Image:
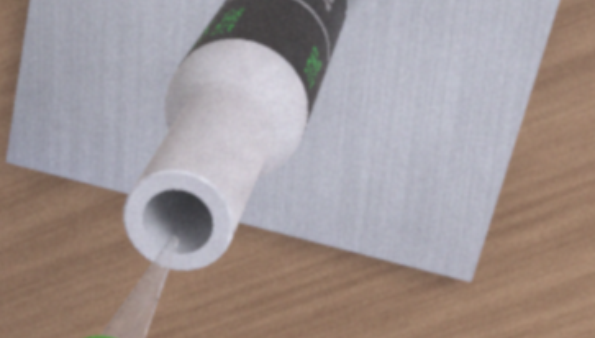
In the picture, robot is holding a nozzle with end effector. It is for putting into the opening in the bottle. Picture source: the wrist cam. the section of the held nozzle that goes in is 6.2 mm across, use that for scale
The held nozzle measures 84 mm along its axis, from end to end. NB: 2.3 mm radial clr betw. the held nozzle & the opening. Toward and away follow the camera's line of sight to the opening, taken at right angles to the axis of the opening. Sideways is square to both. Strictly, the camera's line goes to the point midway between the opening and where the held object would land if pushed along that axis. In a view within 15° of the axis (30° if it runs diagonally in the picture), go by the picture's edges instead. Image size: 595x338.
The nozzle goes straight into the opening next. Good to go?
Yes. It's lined up and straight, so slide it straight in.
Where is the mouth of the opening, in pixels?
[178, 221]
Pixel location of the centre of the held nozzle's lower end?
[174, 240]
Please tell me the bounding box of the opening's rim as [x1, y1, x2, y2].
[142, 189, 213, 253]
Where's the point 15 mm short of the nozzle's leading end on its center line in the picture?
[150, 285]
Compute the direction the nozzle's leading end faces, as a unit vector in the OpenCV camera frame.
[0.01, -0.41, 0.91]
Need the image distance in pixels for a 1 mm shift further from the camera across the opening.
5.9
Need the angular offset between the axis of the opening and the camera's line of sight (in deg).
27
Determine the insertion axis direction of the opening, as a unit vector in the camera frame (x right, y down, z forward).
[0.01, -0.41, 0.91]
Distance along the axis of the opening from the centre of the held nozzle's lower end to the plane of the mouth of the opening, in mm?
7.8 mm
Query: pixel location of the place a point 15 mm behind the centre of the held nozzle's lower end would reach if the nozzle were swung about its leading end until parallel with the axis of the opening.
[150, 285]
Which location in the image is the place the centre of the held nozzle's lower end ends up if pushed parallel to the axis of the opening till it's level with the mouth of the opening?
[185, 219]
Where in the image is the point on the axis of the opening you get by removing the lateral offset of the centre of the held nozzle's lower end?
[166, 243]
